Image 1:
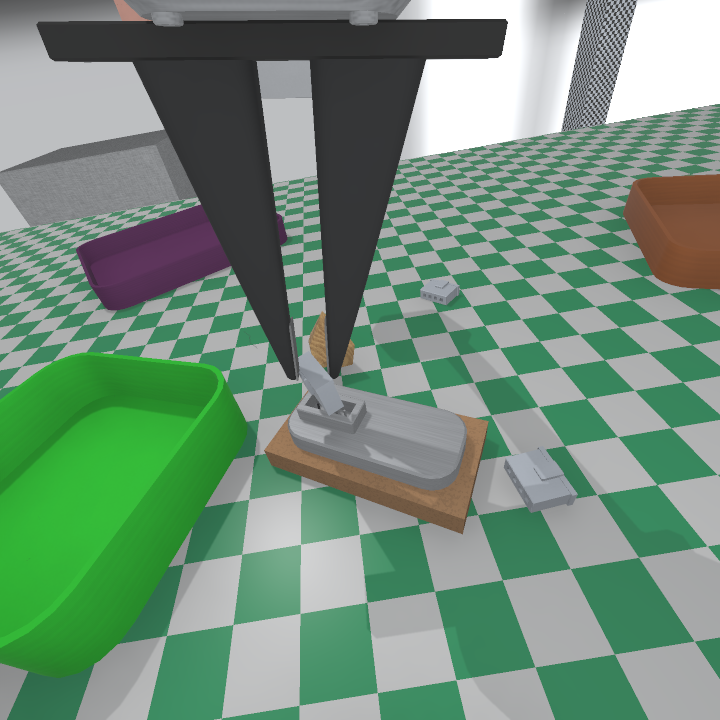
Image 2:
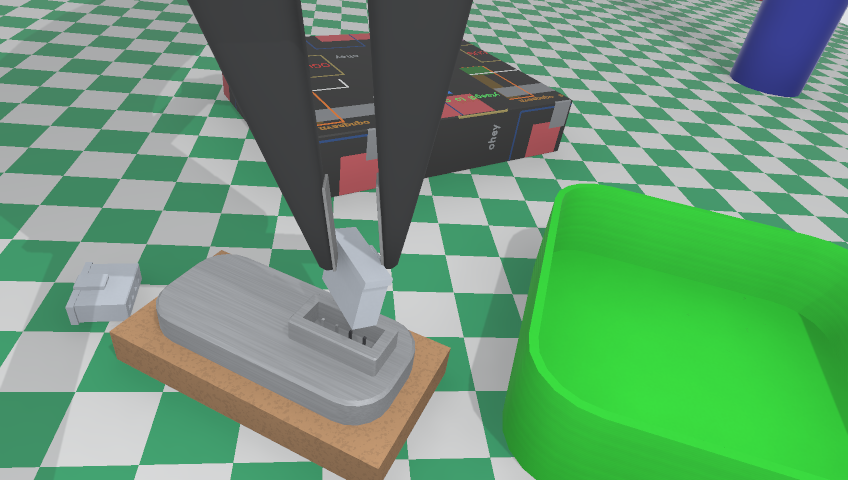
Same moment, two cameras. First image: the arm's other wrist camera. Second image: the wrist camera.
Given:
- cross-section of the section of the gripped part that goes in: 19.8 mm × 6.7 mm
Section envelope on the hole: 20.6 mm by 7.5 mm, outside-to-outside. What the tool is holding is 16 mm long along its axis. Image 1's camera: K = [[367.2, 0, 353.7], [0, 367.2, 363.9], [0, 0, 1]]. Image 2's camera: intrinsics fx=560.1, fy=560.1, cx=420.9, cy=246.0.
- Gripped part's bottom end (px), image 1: (325, 396)
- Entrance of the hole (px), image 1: (330, 404)
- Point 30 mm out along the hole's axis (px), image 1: (315, 347)
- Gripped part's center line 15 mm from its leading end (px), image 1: (312, 370)
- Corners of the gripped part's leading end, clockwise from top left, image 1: (308, 387), (322, 379), (344, 406), (329, 416)
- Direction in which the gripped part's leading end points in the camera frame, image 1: [0.27, 0.70, 0.66]
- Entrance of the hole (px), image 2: (343, 323)
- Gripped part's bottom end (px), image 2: (348, 301)
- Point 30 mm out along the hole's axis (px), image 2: (349, 230)
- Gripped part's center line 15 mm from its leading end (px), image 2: (359, 255)
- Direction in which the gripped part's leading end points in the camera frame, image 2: [-0.26, 0.80, 0.54]
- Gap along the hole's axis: 6 mm
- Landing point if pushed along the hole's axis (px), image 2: (347, 319)
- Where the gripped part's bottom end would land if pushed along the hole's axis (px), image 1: (328, 407)
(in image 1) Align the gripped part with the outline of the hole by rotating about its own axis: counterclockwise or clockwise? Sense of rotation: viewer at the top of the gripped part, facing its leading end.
Counterclockwise
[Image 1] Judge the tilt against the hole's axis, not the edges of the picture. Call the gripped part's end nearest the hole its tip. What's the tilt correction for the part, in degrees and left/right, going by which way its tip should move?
8.1° left
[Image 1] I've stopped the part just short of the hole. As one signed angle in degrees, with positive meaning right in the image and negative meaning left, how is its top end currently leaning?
-8.1°
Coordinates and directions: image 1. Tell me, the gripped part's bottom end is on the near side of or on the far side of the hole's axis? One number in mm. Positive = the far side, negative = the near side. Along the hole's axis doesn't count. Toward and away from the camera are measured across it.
-1
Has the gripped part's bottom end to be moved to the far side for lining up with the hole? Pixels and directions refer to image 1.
Yes
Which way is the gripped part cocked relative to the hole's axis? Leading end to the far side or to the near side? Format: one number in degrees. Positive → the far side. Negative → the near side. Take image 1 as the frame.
0.4
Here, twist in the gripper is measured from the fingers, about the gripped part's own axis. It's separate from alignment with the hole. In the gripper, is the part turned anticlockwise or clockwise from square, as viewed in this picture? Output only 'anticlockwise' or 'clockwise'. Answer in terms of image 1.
anticlockwise
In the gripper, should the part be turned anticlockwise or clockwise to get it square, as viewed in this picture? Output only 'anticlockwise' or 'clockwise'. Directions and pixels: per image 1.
clockwise
